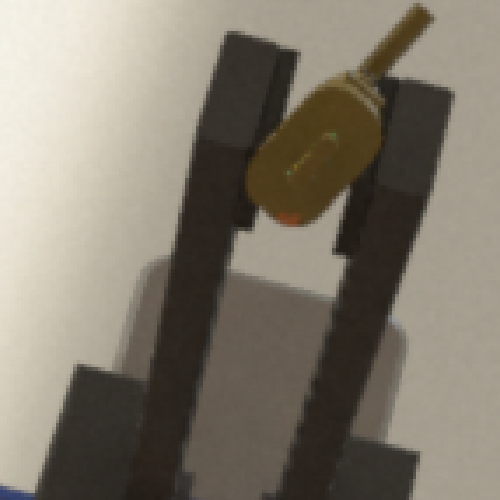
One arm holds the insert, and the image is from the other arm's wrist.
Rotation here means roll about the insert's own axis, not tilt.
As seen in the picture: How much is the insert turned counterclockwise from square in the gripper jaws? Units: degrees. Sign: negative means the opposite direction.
-26.8
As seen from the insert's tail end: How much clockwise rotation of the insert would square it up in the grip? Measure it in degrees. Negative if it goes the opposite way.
26.8
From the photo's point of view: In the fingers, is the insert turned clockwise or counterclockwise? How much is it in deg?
26.8° clockwise
